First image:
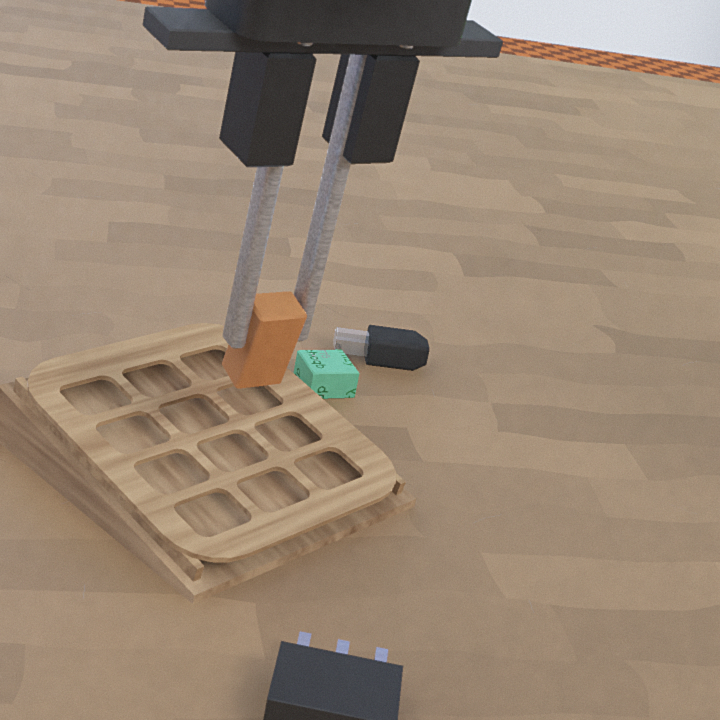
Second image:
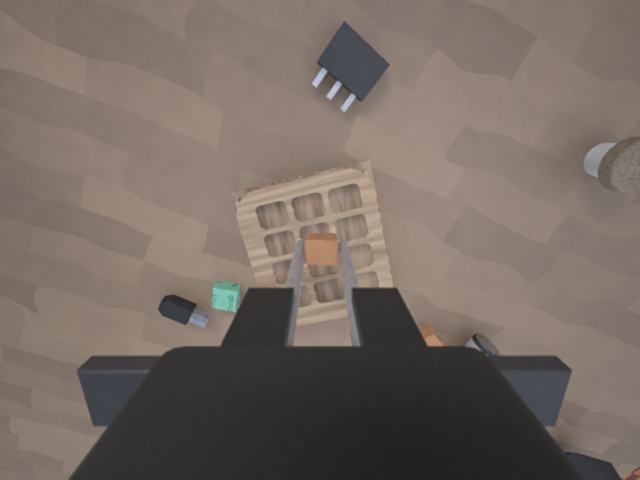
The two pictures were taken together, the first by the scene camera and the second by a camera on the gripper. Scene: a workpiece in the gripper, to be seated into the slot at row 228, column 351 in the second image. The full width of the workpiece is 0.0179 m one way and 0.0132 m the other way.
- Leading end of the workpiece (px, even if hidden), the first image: (250, 374)
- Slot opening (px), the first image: (172, 471)
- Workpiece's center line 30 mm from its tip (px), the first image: (275, 307)
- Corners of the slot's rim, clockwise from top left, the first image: (129, 463), (182, 446), (215, 478), (161, 497)
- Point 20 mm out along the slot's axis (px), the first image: (184, 426)
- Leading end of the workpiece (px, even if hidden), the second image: (322, 243)
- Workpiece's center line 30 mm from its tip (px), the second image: (321, 252)
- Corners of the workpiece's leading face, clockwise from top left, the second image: (309, 234), (335, 234), (334, 252), (309, 251)
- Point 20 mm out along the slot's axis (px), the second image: (353, 235)
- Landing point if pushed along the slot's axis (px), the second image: (324, 229)
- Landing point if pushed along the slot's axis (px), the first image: (224, 462)

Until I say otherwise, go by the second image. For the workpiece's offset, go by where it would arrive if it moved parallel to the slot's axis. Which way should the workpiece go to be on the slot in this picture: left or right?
right

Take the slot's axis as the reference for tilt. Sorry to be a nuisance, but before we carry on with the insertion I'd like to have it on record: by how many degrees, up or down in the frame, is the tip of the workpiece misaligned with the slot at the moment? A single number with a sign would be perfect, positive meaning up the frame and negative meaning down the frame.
-7°

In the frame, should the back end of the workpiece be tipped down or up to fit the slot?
down

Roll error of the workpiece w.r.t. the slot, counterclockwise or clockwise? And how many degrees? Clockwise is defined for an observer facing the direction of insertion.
Clockwise, 14°
